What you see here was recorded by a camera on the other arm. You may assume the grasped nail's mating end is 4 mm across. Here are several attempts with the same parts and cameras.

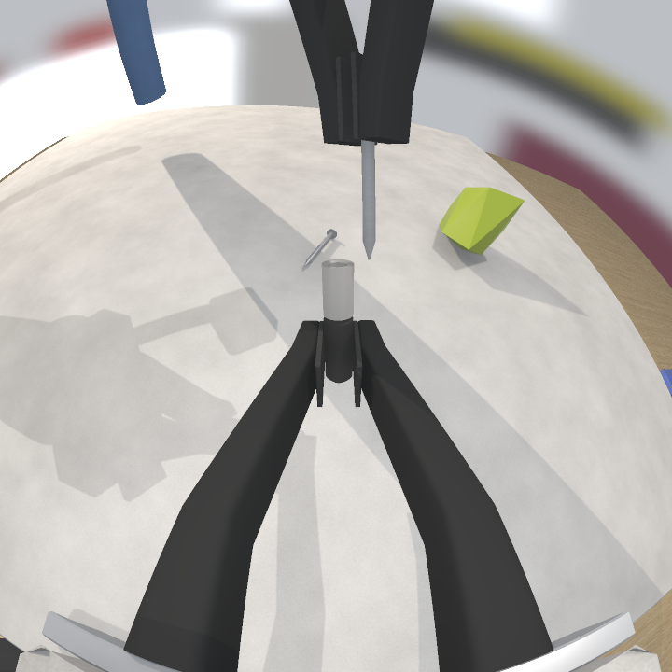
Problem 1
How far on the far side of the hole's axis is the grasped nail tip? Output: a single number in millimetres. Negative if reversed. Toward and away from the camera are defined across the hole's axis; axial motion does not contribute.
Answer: -1
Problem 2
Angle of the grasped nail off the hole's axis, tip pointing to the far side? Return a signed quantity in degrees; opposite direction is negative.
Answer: -1.6
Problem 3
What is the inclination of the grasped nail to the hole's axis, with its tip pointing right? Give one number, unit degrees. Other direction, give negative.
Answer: 1.1
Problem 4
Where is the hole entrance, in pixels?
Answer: [337, 263]
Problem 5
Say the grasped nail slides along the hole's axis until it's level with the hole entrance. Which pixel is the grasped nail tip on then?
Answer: [369, 264]

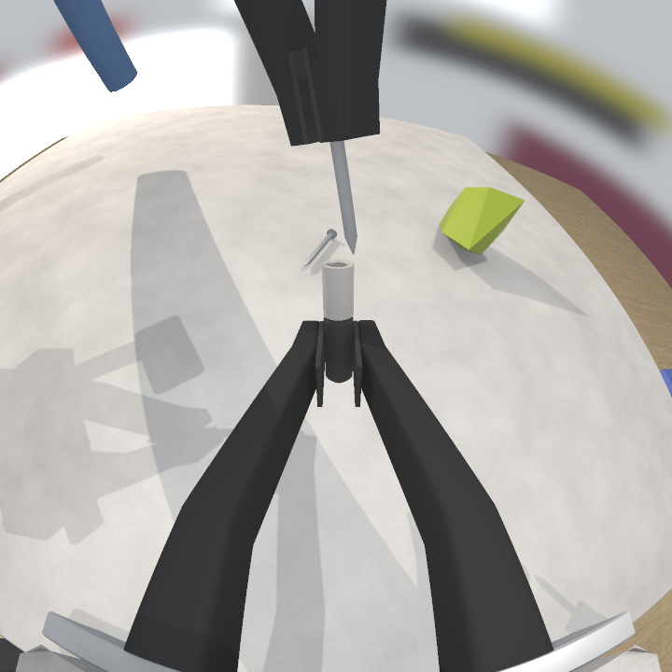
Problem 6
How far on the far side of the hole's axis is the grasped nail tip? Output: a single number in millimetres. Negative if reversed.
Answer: 1
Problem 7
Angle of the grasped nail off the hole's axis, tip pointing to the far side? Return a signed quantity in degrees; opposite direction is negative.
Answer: 9.2
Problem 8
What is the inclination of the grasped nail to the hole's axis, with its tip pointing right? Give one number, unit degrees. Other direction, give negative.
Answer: 7.5
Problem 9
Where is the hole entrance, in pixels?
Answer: [337, 263]
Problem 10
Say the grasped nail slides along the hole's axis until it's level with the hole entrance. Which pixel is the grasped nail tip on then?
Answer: [353, 262]
